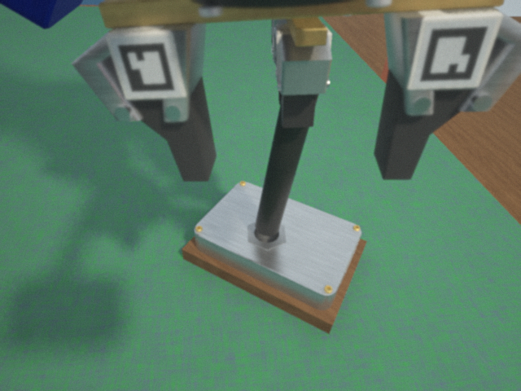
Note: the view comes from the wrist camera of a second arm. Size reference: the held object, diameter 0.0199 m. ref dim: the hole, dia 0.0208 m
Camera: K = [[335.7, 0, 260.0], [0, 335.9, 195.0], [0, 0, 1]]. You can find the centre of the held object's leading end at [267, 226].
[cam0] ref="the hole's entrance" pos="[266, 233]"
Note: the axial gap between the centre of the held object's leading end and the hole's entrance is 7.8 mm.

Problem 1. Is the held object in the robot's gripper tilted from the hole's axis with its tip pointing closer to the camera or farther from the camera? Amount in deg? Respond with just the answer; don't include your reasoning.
farther, 3 deg
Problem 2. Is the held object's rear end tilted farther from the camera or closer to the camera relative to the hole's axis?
closer
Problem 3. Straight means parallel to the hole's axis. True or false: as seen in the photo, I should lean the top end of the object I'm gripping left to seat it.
True
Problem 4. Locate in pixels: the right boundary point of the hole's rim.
[279, 234]
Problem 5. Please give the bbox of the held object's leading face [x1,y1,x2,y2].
[255, 216, 279, 236]
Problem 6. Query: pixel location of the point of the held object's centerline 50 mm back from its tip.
[278, 180]
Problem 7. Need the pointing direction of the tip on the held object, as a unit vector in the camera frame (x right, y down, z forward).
[-0.15, 0.70, 0.70]
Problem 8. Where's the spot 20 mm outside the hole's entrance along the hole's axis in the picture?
[268, 215]
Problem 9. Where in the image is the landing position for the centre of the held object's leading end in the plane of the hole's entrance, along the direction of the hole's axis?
[266, 232]
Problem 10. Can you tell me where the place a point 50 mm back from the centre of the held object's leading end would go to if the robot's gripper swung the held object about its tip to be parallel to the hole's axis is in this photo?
[271, 176]
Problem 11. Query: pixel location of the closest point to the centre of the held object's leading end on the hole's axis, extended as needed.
[267, 226]
